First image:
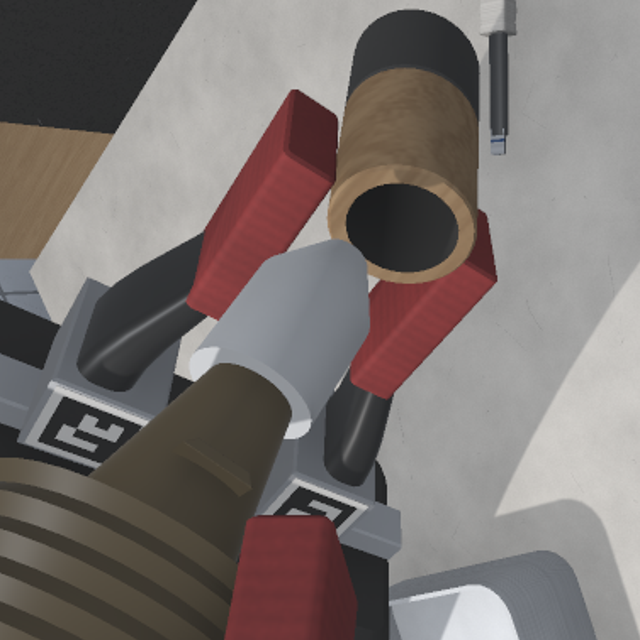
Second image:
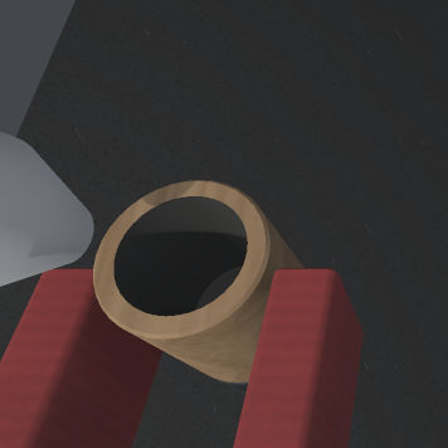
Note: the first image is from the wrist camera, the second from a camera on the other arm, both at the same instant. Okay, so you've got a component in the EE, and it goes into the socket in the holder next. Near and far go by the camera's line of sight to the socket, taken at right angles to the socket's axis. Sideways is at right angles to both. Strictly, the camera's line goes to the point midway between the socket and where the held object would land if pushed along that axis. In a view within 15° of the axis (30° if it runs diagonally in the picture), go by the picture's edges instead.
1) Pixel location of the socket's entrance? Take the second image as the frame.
(181, 253)

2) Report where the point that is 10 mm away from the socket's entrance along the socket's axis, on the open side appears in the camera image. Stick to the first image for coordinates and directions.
(397, 281)

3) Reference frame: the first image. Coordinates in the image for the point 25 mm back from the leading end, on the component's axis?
(246, 401)

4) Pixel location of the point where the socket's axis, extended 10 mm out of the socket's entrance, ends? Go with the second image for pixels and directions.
(136, 214)

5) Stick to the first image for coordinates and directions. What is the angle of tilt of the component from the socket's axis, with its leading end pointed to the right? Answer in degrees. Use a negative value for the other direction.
20

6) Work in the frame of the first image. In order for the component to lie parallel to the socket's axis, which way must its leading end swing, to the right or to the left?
left

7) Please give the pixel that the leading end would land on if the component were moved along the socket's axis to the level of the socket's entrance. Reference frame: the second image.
(117, 268)

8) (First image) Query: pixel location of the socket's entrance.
(402, 230)

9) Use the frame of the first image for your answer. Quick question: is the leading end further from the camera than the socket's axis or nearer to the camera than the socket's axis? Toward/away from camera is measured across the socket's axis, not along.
nearer

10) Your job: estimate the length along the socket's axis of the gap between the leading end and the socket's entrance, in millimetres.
9.0

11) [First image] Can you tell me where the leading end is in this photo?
(344, 259)

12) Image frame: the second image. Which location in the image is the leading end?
(69, 234)

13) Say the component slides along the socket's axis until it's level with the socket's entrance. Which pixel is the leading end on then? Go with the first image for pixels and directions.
(351, 212)
